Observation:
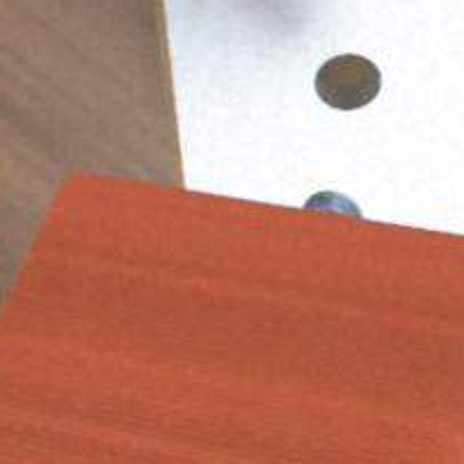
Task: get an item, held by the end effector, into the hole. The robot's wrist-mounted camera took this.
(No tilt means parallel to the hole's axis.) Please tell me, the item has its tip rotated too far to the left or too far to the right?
Too far to the right.
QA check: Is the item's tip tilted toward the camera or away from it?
The tip is tilted 3.8° away from the camera.
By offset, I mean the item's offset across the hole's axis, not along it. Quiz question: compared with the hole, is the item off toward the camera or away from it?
Away from it
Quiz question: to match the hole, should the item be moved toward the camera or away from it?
Toward it
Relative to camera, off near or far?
Far
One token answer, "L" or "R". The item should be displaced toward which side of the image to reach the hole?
R
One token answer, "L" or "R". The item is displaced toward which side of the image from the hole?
L
